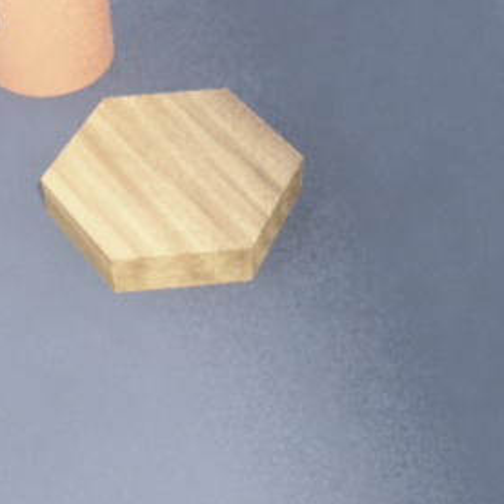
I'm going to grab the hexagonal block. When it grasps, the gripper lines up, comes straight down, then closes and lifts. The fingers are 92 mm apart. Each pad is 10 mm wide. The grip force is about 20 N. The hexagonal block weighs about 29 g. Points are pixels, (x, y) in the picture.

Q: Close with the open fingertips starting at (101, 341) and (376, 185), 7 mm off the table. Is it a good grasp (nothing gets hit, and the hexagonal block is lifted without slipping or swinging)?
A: No
